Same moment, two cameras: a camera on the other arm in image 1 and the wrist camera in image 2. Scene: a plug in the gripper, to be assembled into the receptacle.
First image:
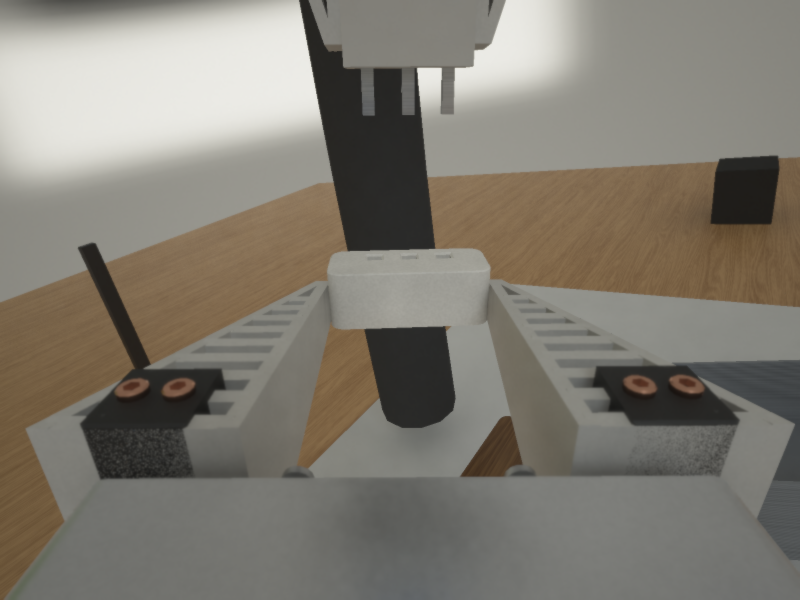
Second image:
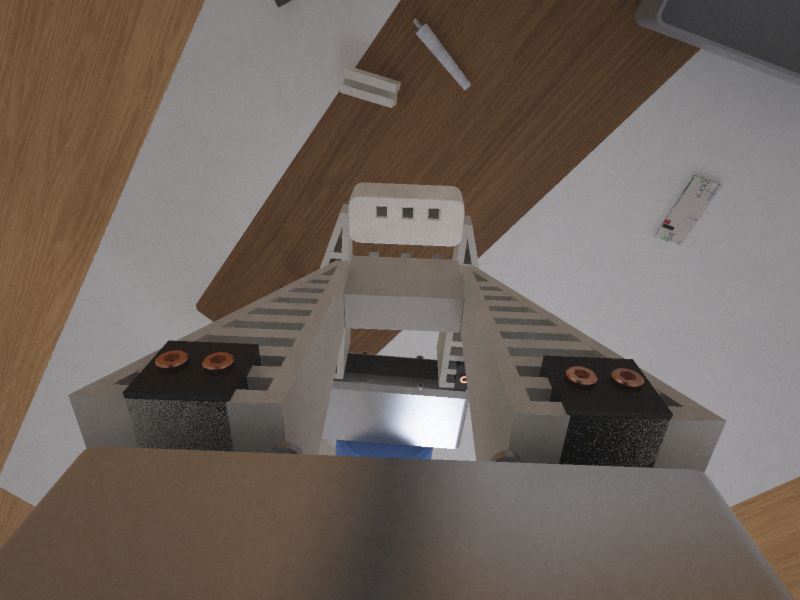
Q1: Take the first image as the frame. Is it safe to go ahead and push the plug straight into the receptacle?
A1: Yes. It's lined up and straight, so slide it straight in.
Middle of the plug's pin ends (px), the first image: [408, 114]
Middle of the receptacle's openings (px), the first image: [409, 256]
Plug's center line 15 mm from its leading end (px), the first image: [407, 59]
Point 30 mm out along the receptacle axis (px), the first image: [408, 167]
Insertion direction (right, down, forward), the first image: [0.01, 0.91, 0.42]
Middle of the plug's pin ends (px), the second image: [405, 257]
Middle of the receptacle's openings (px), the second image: [407, 213]
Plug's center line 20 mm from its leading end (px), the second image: [404, 283]
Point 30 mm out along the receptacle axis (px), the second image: [406, 240]
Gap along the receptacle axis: 45.8 mm
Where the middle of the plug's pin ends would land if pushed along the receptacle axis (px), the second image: [407, 213]
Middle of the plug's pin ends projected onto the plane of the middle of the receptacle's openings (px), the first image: [409, 256]
